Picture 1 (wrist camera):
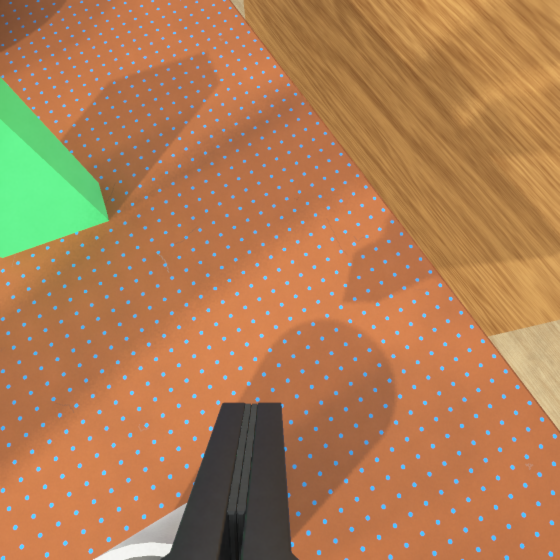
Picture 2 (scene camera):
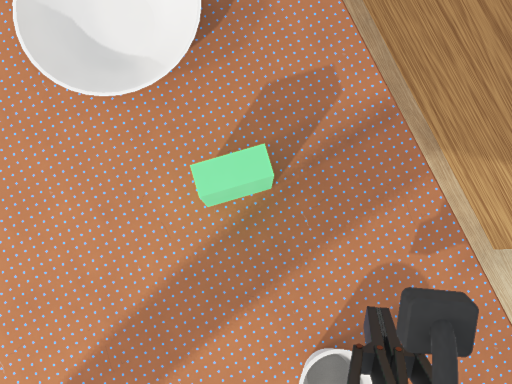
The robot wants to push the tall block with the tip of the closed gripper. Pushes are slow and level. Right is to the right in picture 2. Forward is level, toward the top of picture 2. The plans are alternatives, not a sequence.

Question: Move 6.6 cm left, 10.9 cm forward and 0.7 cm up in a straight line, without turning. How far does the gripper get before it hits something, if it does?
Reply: All the way

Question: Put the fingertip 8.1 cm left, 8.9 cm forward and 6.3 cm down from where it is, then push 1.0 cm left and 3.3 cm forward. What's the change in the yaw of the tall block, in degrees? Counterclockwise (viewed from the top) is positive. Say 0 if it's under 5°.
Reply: 27

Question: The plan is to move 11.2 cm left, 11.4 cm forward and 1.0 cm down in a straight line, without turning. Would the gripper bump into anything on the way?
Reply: Yes.

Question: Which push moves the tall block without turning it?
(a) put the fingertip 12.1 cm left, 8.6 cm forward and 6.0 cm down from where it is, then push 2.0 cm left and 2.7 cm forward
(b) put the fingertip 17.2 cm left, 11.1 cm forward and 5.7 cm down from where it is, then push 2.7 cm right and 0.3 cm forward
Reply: (b)
